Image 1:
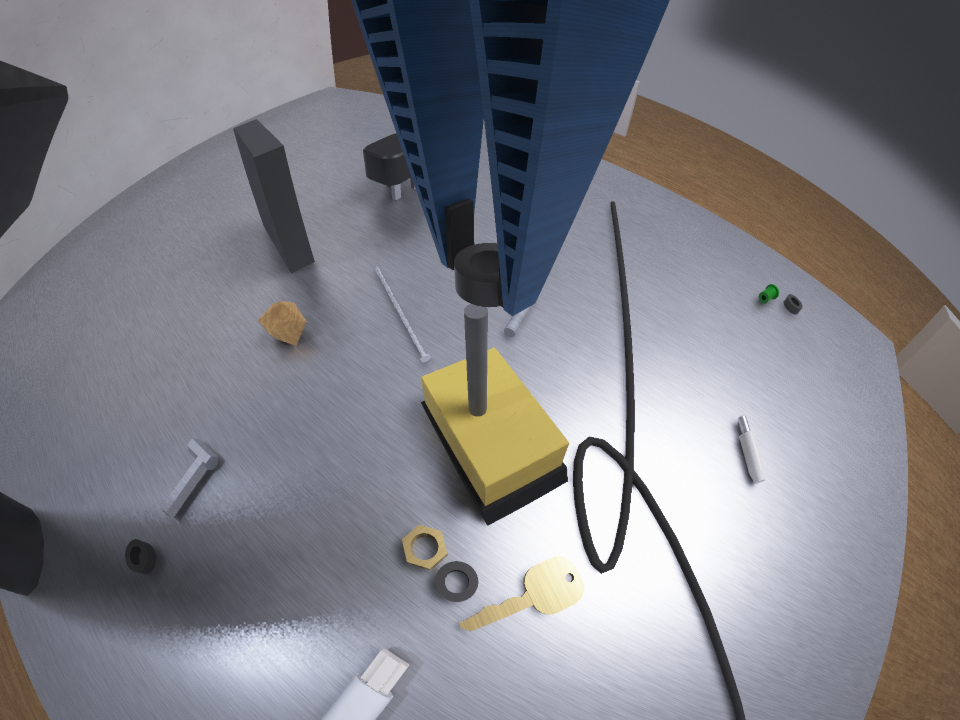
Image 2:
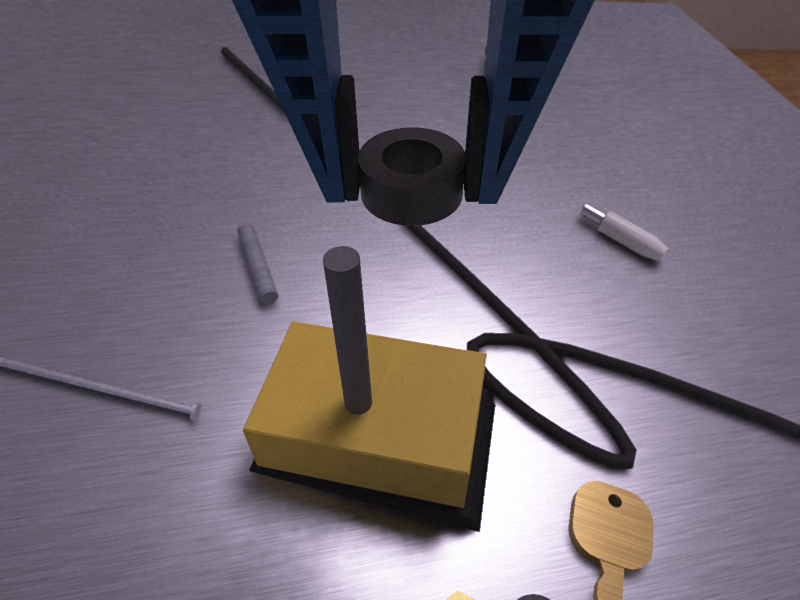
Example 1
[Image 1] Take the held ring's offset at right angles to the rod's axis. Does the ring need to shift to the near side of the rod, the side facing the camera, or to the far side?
far
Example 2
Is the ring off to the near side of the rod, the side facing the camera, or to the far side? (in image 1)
near
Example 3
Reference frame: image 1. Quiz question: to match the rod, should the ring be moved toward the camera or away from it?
Away from it
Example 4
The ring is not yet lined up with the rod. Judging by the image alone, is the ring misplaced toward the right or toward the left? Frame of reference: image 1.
Toward the right
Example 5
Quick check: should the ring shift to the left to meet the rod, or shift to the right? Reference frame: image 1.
It should shift to the left.
